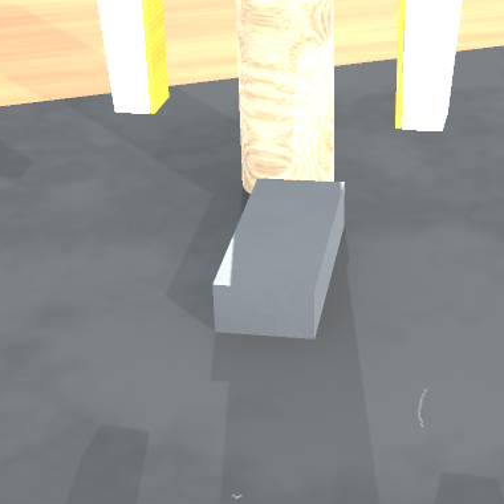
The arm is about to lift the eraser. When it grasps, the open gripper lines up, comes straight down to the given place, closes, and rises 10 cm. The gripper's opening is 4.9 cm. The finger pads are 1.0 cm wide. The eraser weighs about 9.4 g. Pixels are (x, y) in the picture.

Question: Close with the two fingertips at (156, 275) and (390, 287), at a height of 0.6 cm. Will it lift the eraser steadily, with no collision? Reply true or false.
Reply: true
